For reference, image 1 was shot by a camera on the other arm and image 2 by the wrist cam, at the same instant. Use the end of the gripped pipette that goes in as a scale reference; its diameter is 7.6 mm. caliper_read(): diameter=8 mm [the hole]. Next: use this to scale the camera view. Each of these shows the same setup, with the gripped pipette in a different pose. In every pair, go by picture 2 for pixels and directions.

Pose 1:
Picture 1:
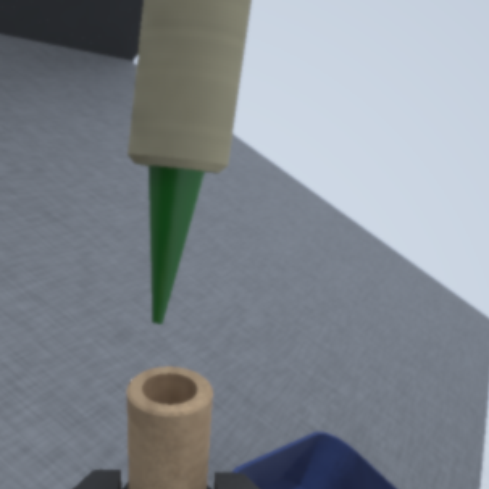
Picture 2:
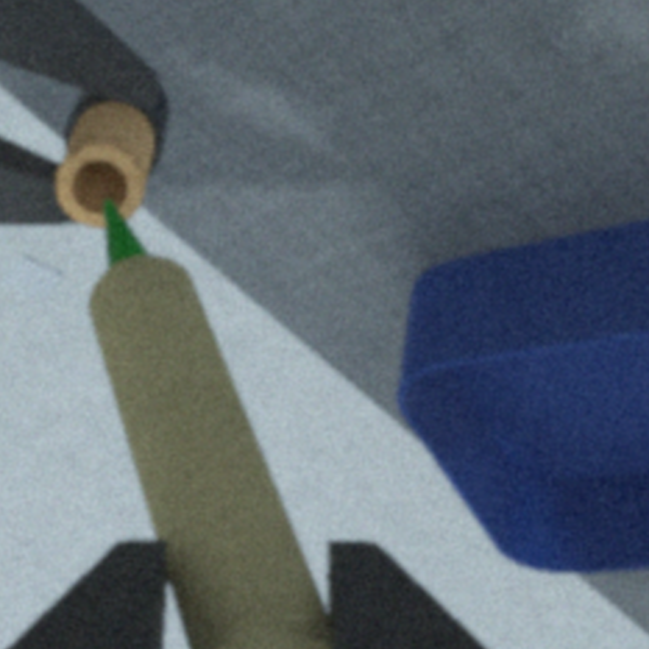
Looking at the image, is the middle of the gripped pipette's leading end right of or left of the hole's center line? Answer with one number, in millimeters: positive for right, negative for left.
1.7
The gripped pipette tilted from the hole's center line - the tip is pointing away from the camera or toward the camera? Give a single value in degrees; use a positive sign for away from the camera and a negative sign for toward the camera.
-9
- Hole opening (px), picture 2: [99, 187]
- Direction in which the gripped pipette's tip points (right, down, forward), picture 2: [-0.22, -0.66, 0.72]
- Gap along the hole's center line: 9.9 mm

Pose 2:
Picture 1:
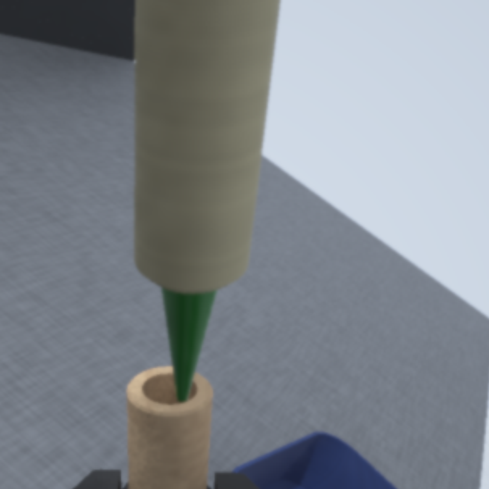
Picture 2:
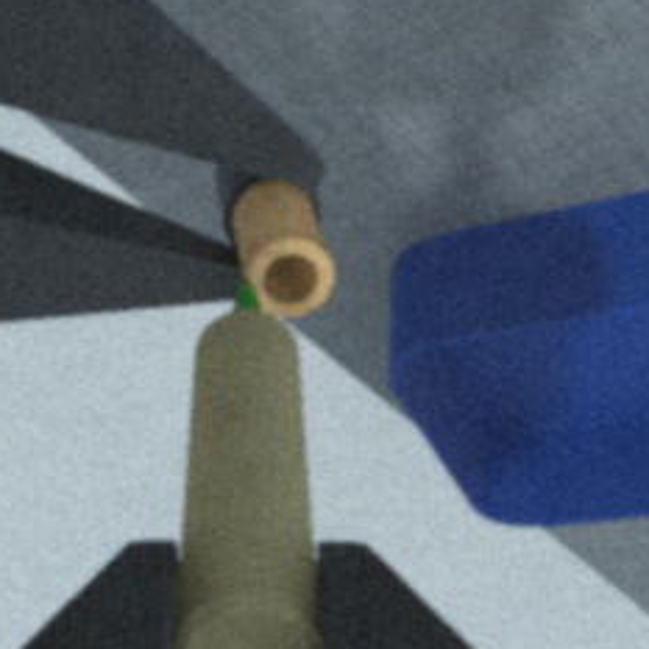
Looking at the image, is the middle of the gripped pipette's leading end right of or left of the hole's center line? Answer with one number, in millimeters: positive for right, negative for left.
-6.1
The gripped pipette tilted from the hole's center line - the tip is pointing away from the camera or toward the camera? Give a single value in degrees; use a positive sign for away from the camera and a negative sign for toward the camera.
3
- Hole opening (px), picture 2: [290, 279]
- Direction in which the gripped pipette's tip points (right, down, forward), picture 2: [0.05, -0.51, 0.86]
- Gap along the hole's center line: 2.8 mm

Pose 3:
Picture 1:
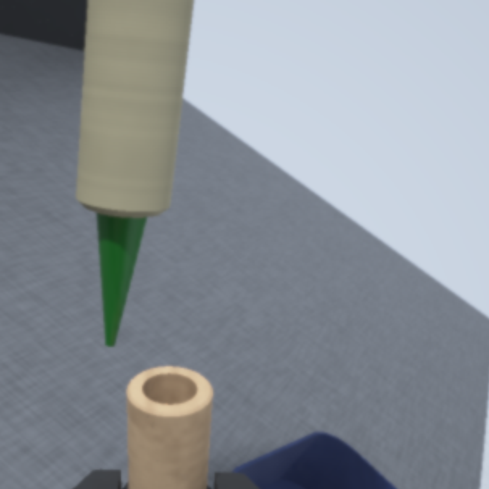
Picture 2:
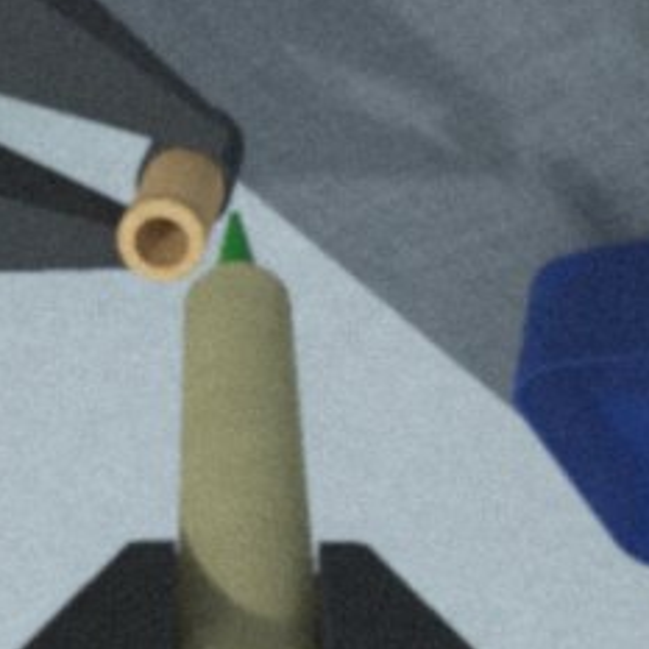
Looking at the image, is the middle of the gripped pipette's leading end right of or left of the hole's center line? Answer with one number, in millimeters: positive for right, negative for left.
8.2
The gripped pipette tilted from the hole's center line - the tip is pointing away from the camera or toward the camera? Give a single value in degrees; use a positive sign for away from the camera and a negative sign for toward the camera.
-6
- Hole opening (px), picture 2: [161, 243]
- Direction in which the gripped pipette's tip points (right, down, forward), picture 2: [0.02, -0.64, 0.77]
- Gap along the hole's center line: 2.5 mm
